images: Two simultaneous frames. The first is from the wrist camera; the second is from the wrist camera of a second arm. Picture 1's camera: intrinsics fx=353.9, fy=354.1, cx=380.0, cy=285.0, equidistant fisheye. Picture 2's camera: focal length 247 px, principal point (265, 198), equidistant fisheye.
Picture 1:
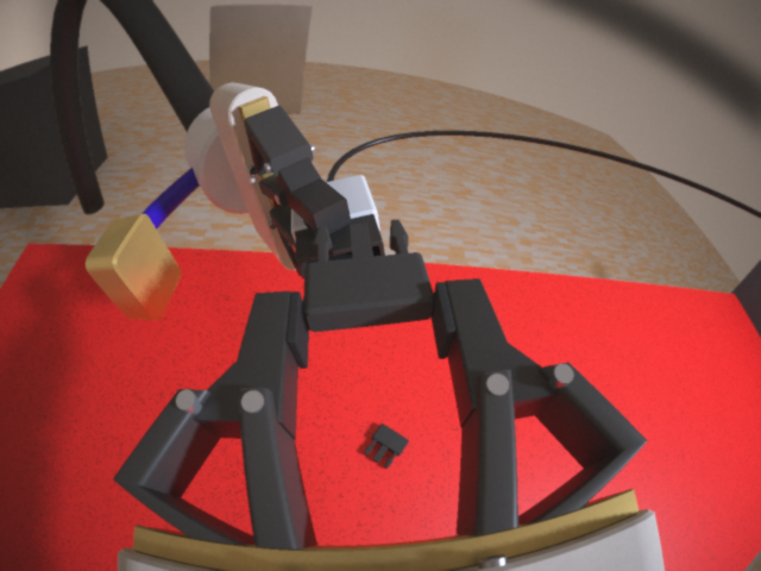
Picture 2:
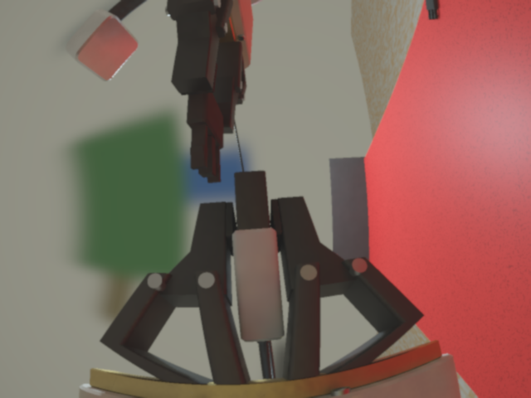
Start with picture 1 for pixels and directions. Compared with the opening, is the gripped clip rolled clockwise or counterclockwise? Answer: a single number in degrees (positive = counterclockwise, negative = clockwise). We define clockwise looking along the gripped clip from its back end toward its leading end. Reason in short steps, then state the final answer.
Across its leading end, its midline runs from (318, 234) to (399, 226)
Matched to the opening, that would run from (319, 237) to (399, 223)
So it's rolled about 5° clockwise
Final answer: -5

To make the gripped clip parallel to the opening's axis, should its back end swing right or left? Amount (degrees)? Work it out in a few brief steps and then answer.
Leading end at (359, 230)
30 mm back along its center line: (368, 301)
If it were straight, that would be at (377, 299)
The difference has a component of 9.2 px left
At about 3.95 px/mm, that's 9.2 / 3.95 = 2.3 mm
Its back end leans asin(2.3 / 30) = 4° that way, so its leading end points right
Final answer: 4° right

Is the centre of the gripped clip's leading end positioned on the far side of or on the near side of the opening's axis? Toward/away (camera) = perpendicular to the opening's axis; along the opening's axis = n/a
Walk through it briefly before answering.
Picture 1: leading end at (359, 230), opening at (341, 260)
Picture 2: leading end at (207, 175), opening at (250, 186)
Let g be the gap along the axis, d the offset away from picture 1's camera, and s the offset to the right in picture 1
s ≈ 8.0 mm
In picture 1 it looks -8.4 mm out along the axis: 0.65 g + 0.76 d - 0.04 s = -8.4
In picture 2 it looks 5.6 mm out along the axis: 0.95 g - 0.3 s = 5.6
Solving: g = 8.4 mm, d = -17.8 mm
Final answer: Near side

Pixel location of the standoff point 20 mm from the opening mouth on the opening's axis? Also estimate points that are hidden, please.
(349, 300)

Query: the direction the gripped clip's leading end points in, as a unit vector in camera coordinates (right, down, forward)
[-0.12, -0.71, 0.70]

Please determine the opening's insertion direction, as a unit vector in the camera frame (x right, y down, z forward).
[-0.20, -0.69, 0.70]

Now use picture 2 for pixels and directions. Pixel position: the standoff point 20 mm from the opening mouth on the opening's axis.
(247, 138)

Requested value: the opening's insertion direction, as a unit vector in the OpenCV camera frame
[0.08, 0.97, -0.24]

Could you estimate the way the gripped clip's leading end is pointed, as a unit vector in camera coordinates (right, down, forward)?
[0.07, 0.98, -0.17]

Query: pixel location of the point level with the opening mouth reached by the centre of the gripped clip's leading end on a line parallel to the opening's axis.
(207, 195)

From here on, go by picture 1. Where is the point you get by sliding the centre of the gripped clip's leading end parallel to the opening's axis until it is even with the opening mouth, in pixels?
(355, 216)

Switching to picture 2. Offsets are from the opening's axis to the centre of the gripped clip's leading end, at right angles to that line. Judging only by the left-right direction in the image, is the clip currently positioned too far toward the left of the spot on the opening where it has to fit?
Yes

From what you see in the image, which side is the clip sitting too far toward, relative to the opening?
The left

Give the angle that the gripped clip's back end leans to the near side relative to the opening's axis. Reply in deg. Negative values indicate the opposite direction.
4

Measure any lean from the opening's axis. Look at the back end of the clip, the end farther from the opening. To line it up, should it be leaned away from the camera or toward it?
Away
